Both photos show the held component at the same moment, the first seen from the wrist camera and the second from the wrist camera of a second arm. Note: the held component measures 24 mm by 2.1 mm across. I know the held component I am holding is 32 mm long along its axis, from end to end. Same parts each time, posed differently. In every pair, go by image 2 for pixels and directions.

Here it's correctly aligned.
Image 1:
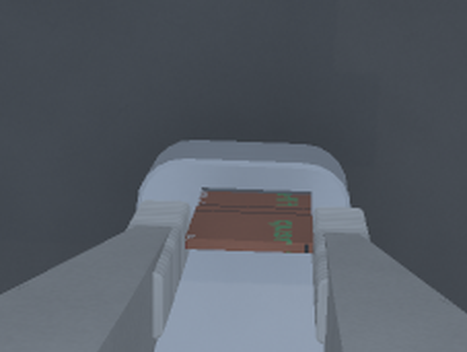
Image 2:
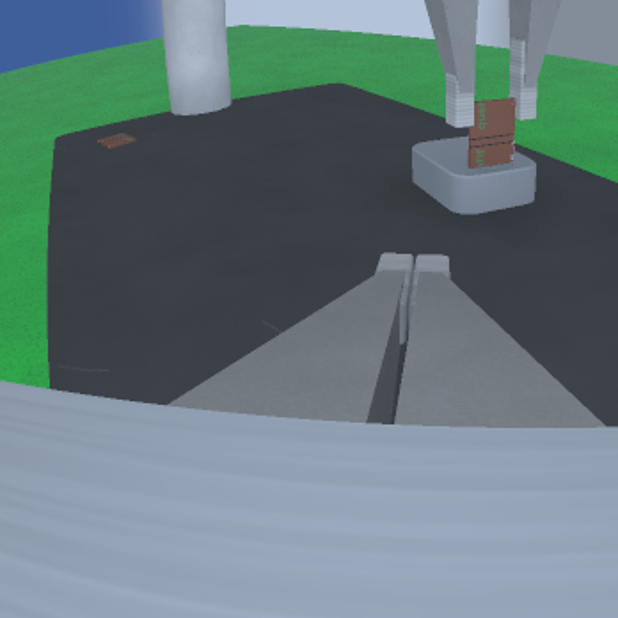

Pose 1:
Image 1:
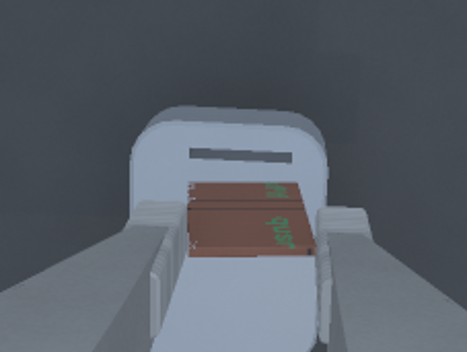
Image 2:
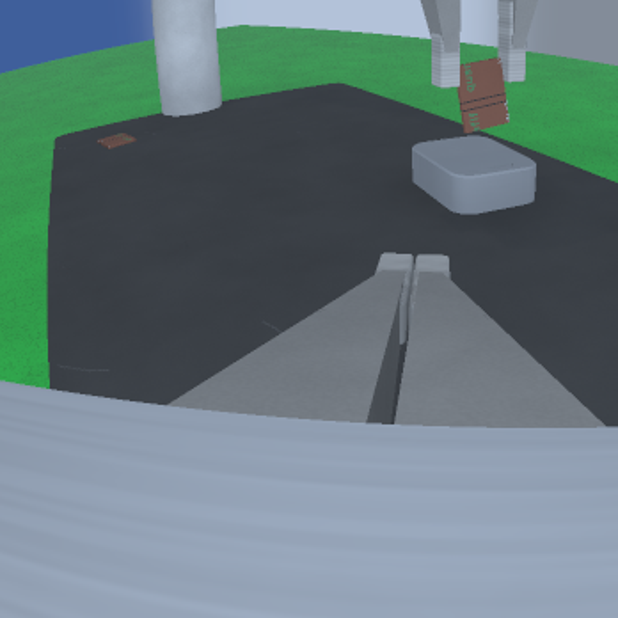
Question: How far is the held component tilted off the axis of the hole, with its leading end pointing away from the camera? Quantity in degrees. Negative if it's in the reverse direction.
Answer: -2.3
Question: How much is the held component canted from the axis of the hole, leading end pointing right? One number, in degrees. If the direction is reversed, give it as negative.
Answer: 9.2
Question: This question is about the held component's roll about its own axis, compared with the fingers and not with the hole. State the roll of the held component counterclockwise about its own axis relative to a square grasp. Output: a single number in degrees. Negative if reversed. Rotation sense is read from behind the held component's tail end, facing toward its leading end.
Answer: -0.4
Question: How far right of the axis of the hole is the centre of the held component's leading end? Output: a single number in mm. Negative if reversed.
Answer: -2
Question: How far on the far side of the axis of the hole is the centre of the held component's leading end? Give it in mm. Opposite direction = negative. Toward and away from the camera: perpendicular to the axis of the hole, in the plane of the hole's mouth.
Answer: 1
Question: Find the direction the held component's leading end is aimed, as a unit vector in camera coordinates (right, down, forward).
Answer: [0.15, 0.91, 0.39]
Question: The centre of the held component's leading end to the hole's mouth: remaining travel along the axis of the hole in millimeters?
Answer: 20 mm
